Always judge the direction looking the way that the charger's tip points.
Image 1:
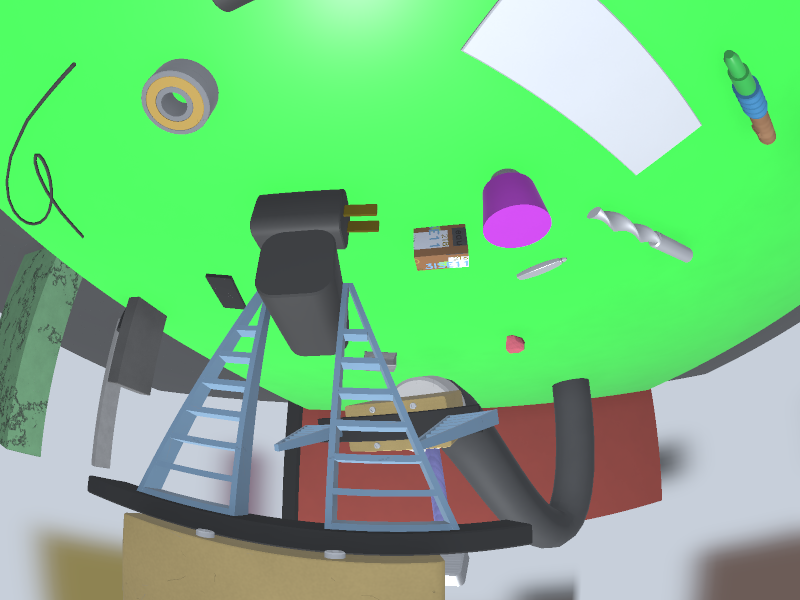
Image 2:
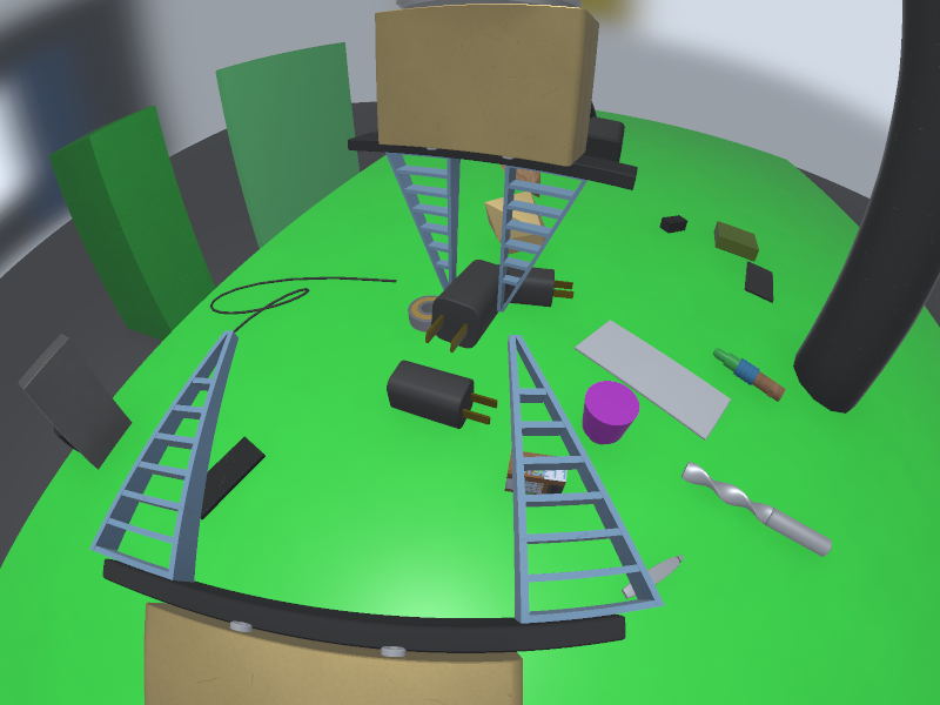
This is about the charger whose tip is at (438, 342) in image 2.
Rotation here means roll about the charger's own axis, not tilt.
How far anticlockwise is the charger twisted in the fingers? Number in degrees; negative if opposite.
5
